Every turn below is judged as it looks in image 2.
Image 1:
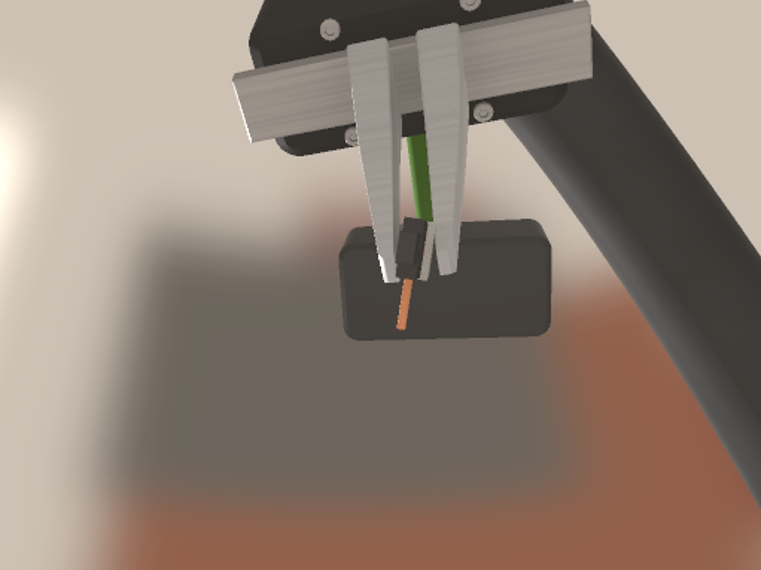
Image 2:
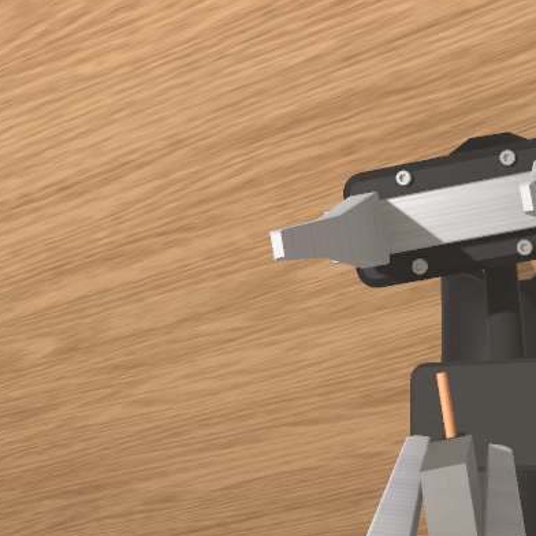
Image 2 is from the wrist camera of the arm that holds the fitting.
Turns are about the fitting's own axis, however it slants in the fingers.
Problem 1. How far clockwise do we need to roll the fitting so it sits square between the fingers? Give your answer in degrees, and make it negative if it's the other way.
17
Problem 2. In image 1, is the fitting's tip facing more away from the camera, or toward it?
toward
